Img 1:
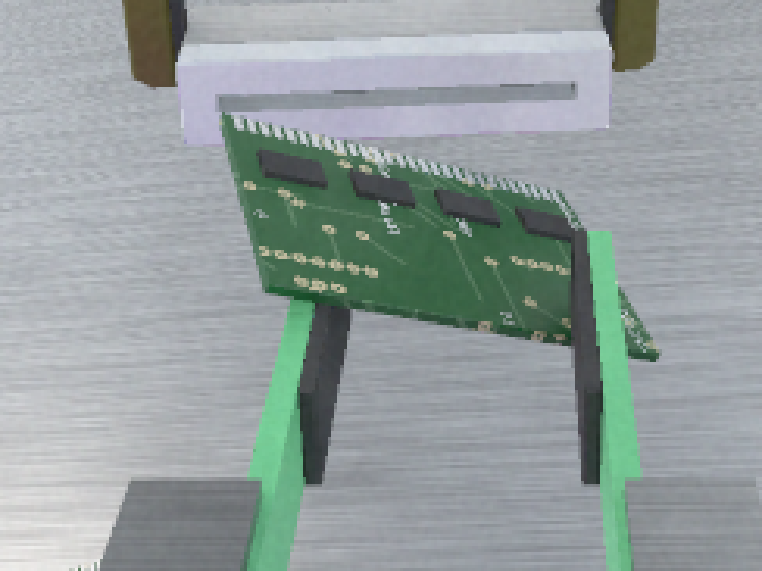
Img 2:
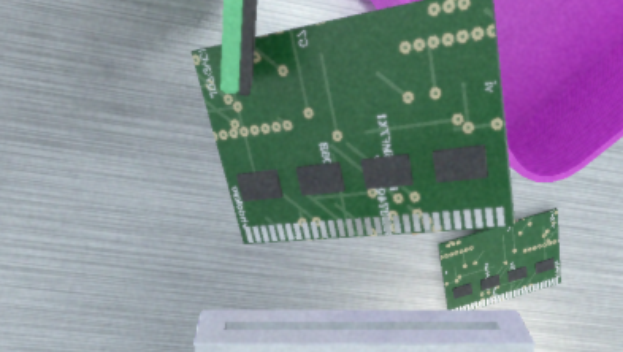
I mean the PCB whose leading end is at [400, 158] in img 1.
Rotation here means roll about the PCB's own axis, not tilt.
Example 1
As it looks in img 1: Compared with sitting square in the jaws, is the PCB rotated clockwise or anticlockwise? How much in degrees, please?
25.9° clockwise

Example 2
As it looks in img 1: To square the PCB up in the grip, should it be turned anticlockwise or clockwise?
anticlockwise
